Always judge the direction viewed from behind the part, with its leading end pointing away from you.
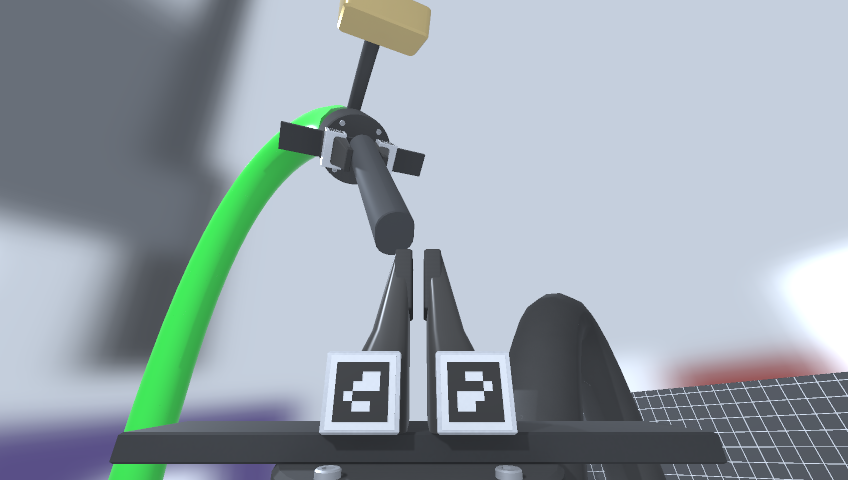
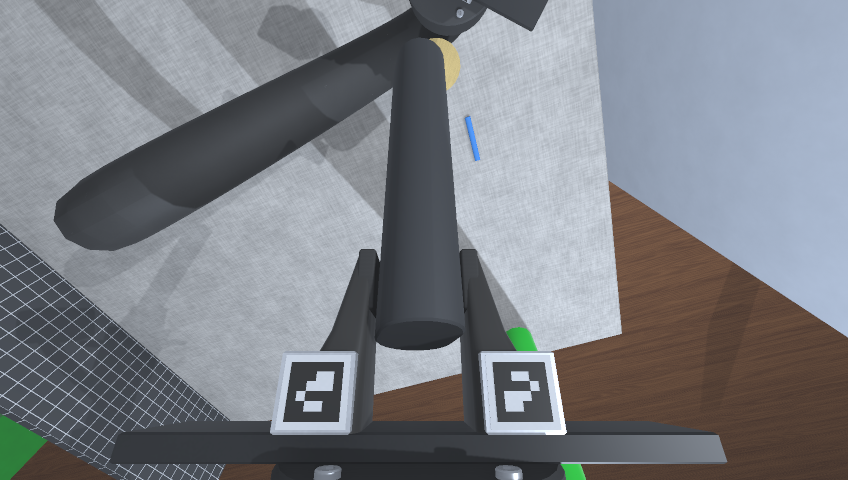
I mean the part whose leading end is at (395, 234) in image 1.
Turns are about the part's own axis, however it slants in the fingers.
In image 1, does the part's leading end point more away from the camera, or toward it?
Toward
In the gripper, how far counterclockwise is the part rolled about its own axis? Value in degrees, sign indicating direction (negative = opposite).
-15
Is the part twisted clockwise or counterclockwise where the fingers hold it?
Clockwise
